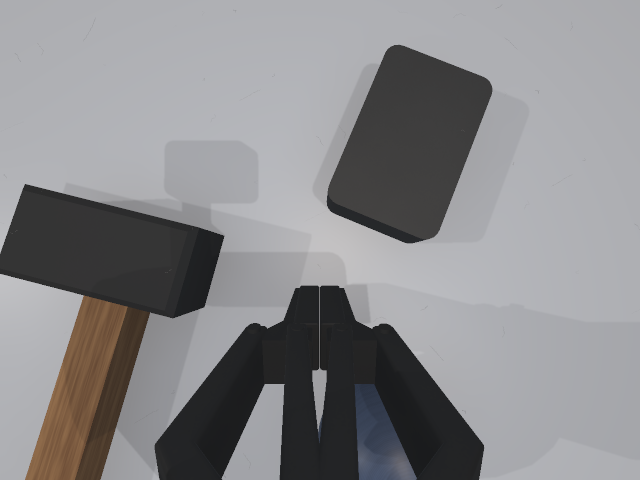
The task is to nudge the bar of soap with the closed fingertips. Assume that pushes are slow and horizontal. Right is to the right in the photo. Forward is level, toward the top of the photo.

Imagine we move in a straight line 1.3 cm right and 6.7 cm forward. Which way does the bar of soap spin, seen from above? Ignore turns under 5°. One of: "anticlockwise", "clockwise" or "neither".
clockwise

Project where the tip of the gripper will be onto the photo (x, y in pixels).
(344, 172)

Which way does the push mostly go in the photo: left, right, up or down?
up

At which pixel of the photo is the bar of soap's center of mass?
(404, 149)

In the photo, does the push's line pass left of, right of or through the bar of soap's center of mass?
Left of it
